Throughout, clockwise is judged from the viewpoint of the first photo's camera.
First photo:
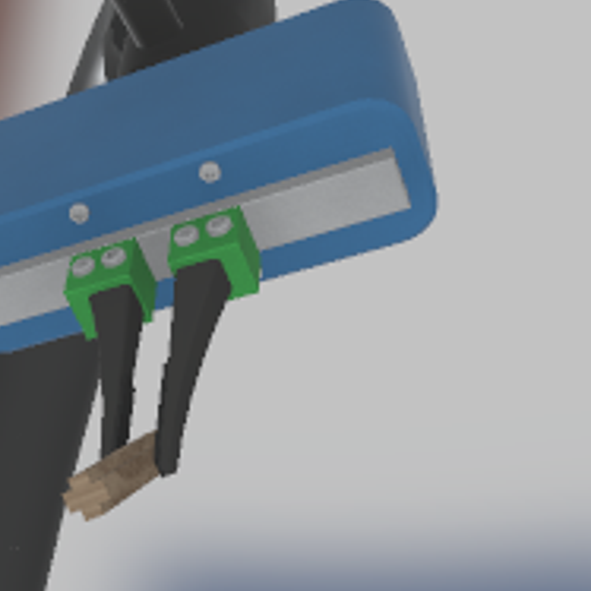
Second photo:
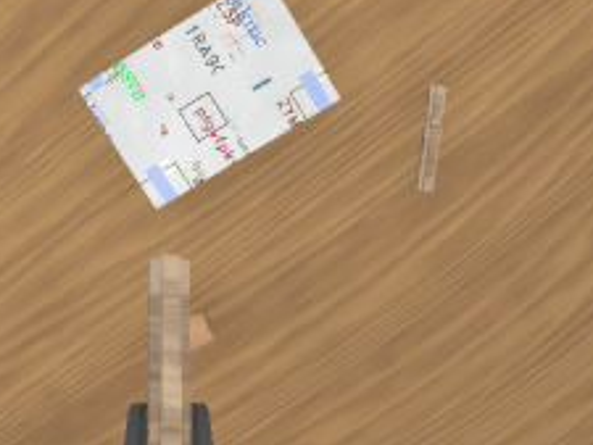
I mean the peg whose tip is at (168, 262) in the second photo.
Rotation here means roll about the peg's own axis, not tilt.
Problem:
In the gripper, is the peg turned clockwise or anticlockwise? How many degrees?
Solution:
anticlockwise, 8°

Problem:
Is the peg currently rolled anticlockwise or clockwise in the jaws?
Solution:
anticlockwise
